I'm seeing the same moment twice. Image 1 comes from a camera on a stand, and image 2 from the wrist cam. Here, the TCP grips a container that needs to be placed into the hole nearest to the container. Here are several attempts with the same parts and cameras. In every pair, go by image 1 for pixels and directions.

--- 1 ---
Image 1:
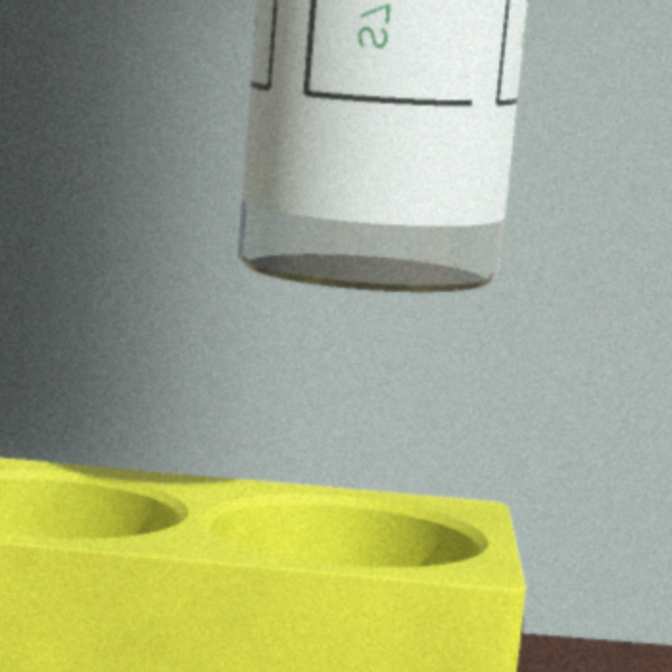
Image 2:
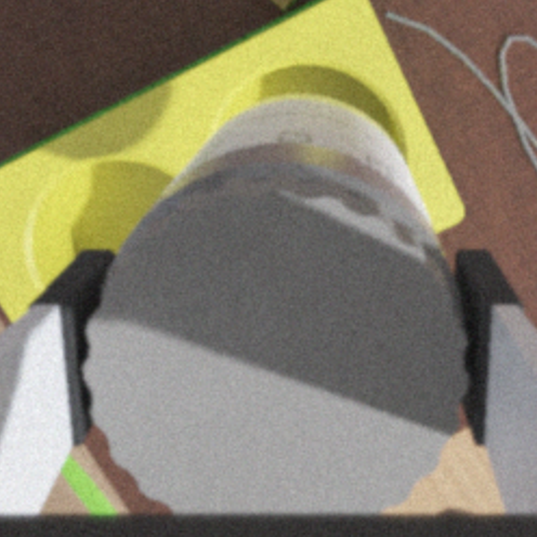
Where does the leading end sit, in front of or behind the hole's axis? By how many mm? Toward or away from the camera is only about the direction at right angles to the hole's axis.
in front, 1.0 mm
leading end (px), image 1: (366, 272)

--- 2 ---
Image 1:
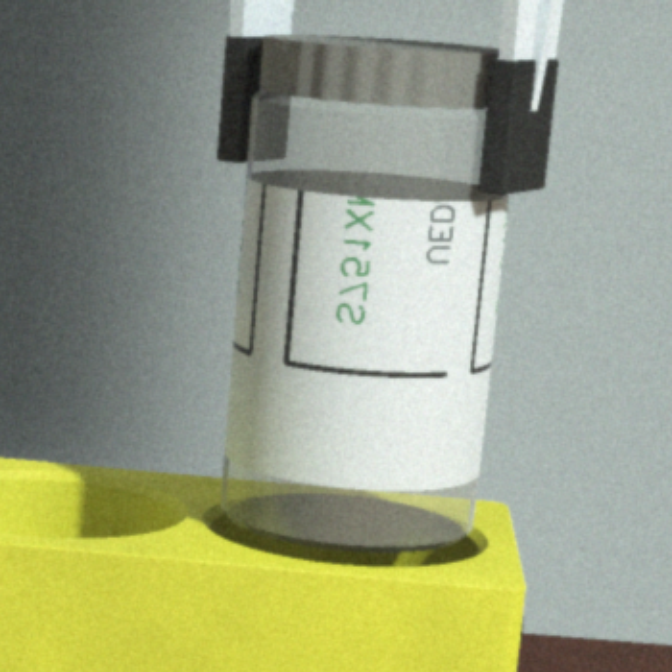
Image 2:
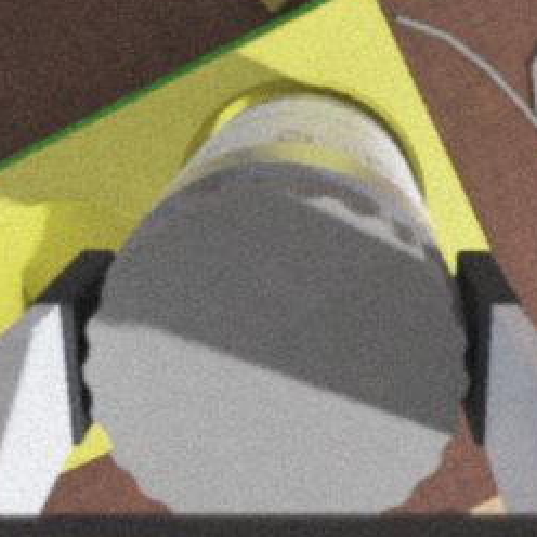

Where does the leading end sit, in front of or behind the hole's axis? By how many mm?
0.0 mm
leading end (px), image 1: (345, 521)

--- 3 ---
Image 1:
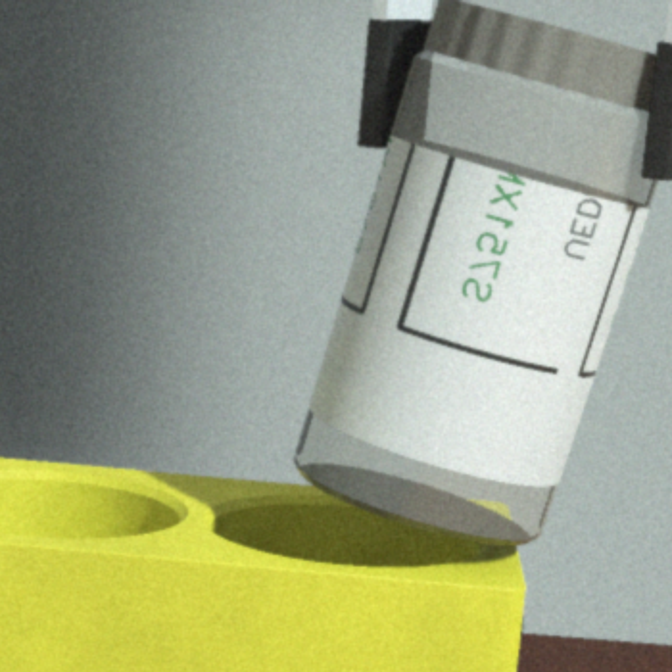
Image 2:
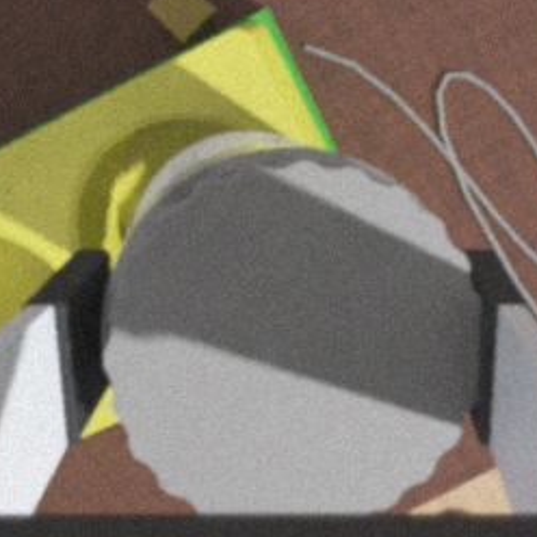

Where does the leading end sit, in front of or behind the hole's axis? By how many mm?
in front, 7.1 mm
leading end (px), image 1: (414, 503)

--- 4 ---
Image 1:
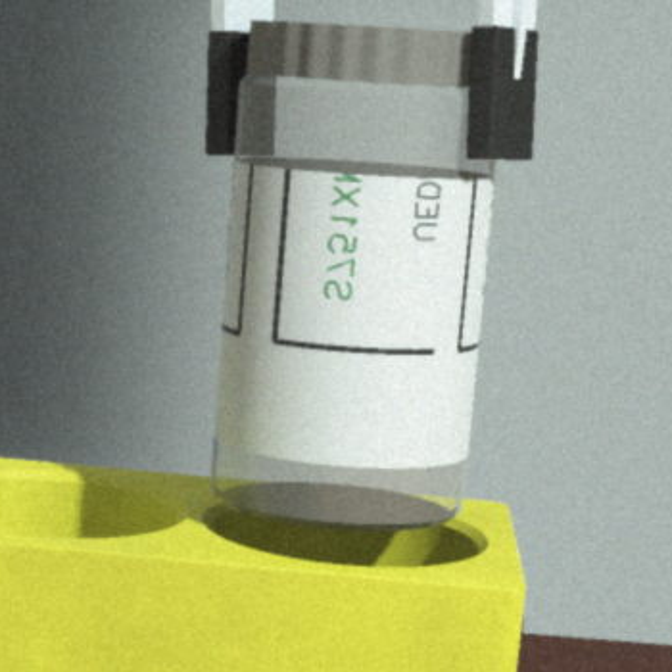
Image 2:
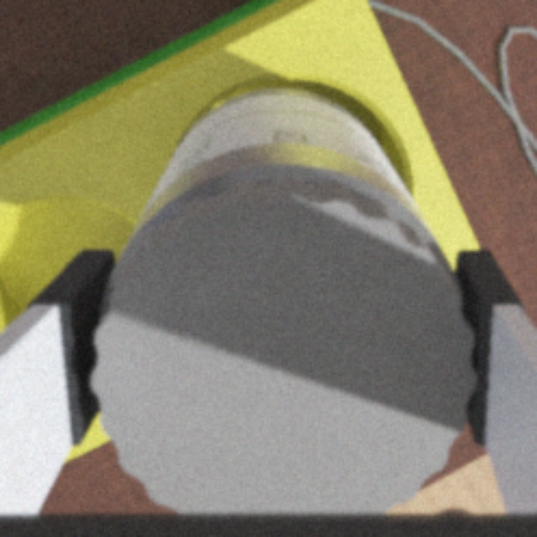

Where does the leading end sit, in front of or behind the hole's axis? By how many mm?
behind, 2.2 mm
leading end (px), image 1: (334, 505)

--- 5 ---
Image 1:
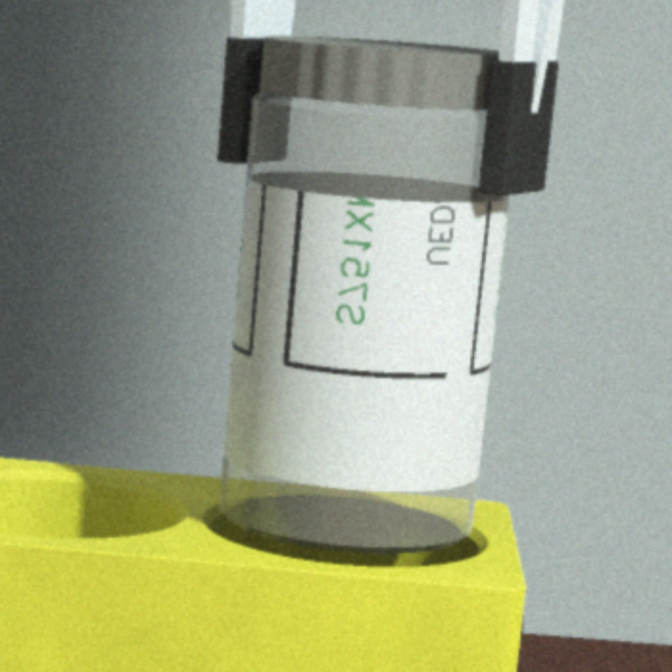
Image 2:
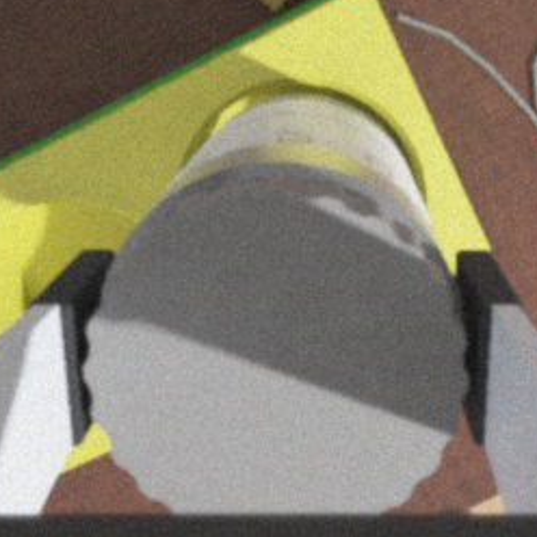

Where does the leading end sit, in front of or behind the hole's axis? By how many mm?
behind, 0.1 mm
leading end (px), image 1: (344, 523)
